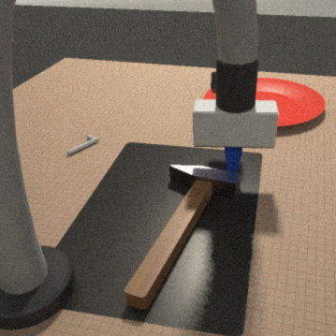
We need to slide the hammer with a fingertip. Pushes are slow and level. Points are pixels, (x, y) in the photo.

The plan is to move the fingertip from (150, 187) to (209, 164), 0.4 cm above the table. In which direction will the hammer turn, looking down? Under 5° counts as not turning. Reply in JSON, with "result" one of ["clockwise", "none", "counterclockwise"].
{"result": "clockwise"}
